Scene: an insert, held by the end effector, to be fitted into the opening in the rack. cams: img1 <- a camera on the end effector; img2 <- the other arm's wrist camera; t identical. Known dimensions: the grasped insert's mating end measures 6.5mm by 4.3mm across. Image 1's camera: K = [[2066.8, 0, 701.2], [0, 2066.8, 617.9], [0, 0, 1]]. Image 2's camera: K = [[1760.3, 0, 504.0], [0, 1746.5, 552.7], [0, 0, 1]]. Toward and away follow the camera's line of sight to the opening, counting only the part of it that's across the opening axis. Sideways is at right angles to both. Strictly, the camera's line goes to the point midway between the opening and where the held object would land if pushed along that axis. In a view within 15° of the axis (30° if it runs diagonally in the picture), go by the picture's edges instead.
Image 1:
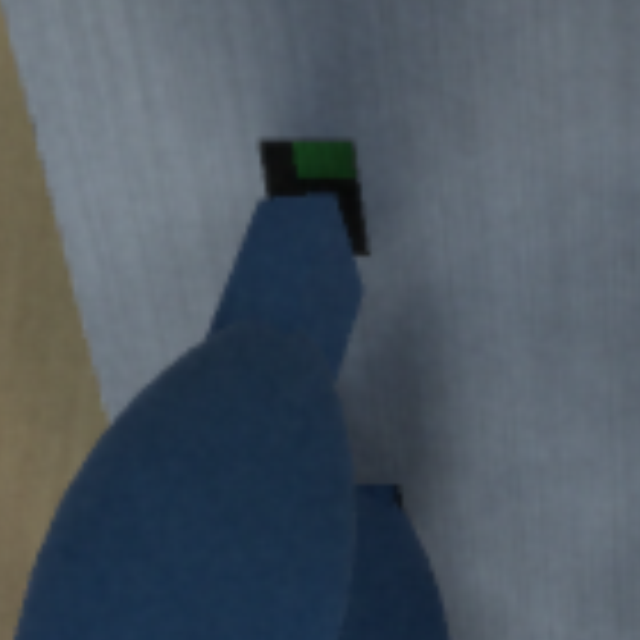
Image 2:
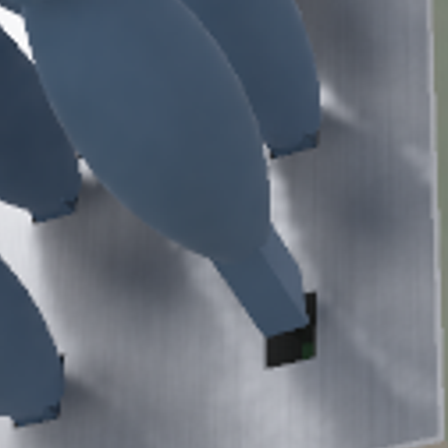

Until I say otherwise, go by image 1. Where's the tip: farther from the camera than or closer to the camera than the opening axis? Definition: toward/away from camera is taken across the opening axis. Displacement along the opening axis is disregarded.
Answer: Farther
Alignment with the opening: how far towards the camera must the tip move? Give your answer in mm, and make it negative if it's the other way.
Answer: 1.7
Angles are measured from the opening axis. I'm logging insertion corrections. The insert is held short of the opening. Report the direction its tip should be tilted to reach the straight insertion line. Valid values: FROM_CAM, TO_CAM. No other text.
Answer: FROM_CAM
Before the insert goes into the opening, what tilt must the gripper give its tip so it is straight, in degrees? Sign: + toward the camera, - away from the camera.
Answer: -4°
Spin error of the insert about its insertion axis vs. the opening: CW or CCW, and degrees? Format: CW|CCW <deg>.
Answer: CCW 8
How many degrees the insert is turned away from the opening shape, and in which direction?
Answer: 8° counterclockwise
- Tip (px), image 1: (313, 242)
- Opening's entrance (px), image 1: (314, 199)
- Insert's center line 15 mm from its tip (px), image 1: (252, 419)
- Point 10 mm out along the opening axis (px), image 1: (288, 304)
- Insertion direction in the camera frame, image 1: [0.00, -0.70, 0.72]
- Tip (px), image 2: (283, 305)
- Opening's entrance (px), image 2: (290, 330)
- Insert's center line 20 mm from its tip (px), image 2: (193, 168)
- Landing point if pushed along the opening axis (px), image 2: (291, 314)
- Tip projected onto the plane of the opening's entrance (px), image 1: (317, 226)
